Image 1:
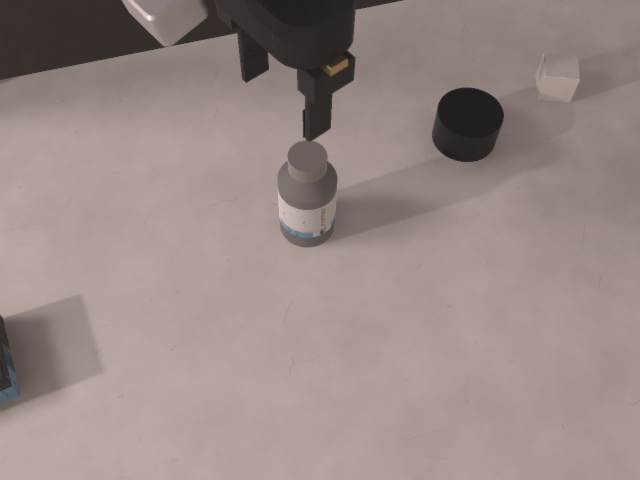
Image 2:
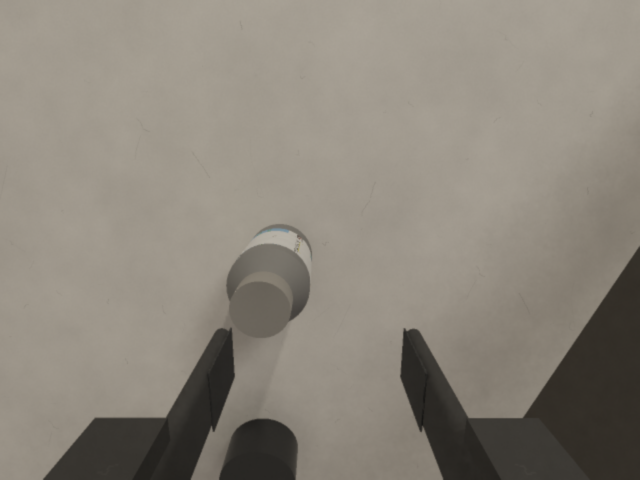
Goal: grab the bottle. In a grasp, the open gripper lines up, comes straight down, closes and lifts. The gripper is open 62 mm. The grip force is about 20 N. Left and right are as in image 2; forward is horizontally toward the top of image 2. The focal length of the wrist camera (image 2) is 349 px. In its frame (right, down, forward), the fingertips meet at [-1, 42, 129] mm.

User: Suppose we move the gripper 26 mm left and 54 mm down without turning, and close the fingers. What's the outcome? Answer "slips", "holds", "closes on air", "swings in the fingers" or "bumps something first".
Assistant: holds

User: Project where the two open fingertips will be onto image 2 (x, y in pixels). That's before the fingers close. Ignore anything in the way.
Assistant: [207, 293] and [327, 294]
